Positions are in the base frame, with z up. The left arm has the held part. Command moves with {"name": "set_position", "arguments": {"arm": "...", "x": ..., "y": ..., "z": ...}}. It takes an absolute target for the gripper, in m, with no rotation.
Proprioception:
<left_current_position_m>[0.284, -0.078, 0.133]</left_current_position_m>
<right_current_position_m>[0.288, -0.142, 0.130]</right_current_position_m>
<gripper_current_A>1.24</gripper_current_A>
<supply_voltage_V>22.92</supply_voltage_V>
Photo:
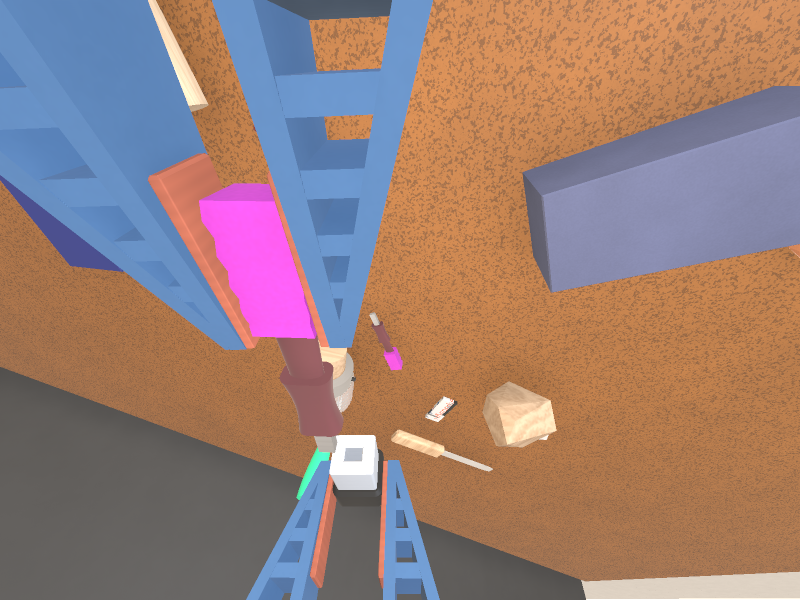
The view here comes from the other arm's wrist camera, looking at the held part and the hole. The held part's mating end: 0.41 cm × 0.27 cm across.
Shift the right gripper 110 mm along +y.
{"name": "set_position", "arguments": {"arm": "right", "x": 0.288, "y": -0.032, "z": 0.130}}
